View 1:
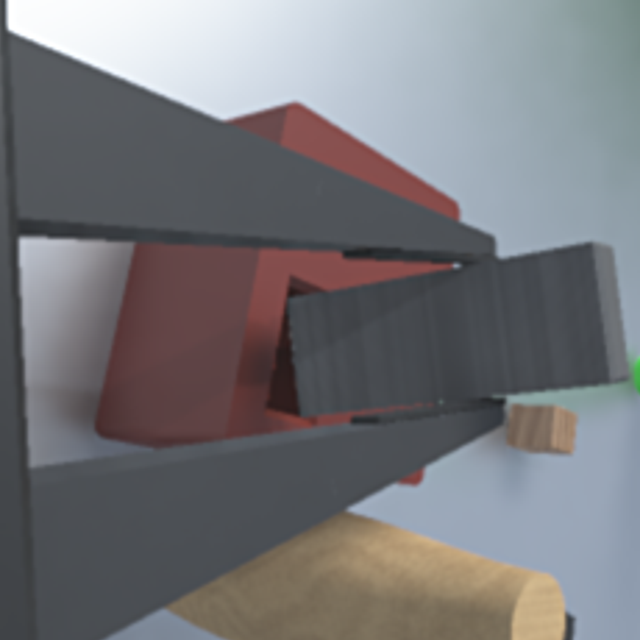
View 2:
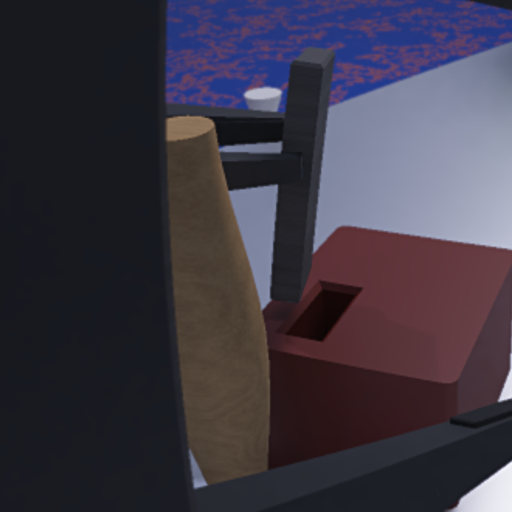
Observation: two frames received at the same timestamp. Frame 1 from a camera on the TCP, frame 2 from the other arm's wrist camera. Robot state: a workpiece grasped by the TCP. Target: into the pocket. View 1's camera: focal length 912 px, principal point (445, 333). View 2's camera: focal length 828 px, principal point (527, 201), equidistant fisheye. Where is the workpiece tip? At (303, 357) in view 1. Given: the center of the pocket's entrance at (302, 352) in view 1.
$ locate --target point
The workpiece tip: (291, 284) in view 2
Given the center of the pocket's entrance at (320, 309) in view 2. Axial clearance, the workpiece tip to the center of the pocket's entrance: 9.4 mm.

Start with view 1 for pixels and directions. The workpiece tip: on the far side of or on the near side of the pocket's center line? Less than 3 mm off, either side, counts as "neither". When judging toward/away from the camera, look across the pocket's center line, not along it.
Near side
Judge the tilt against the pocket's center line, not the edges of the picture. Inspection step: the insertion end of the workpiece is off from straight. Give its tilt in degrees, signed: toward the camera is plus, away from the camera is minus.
8°
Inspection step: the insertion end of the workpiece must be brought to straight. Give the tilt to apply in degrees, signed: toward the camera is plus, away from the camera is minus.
-8°
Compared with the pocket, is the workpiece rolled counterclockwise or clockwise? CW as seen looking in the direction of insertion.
Counterclockwise
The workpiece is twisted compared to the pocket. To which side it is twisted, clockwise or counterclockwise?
Counterclockwise
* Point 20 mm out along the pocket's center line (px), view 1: (365, 351)
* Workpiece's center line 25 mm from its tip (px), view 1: (398, 343)
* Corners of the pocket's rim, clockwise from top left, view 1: (294, 285), (331, 300), (311, 419), (271, 408)
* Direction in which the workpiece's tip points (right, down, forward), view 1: [-0.86, 0.13, 0.49]
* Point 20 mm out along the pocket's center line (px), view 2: (316, 253)
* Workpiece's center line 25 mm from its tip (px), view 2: (297, 210)
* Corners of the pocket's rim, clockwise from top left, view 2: (321, 283), (356, 289), (320, 337), (283, 330)
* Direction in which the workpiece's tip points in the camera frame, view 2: [-0.18, 0.93, 0.31]
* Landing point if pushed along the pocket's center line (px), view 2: (293, 310)
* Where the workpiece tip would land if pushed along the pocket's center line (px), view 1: (275, 358)
